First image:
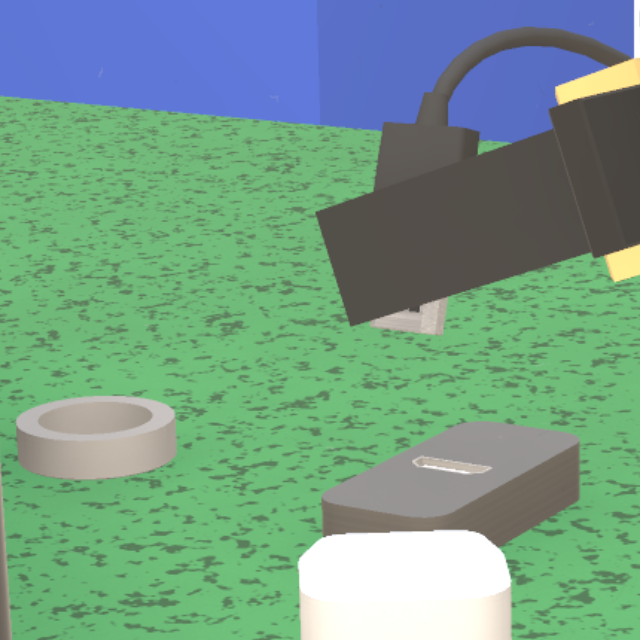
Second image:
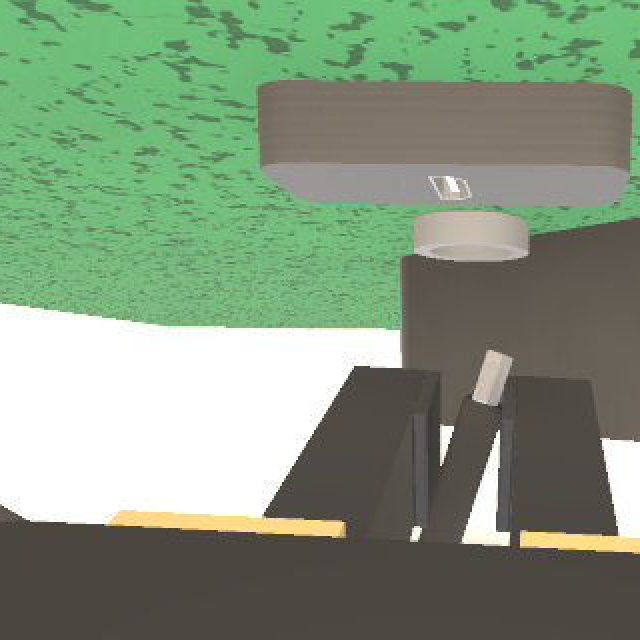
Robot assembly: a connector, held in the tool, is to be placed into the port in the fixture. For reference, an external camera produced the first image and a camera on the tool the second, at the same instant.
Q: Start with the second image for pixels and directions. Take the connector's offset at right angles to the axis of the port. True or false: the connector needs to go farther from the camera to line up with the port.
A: False

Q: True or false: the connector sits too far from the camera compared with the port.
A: True

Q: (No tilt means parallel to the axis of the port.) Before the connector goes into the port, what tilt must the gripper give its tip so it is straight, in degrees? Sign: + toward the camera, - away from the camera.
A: -2°

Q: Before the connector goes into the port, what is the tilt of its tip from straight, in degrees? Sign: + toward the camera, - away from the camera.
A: +2°

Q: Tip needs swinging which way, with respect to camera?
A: Away from the camera.

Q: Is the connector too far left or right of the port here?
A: right

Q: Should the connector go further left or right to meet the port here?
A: left

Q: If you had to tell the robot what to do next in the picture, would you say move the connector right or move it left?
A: I'd say move it left.

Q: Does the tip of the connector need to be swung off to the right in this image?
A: No.

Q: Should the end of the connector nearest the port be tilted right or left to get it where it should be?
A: left
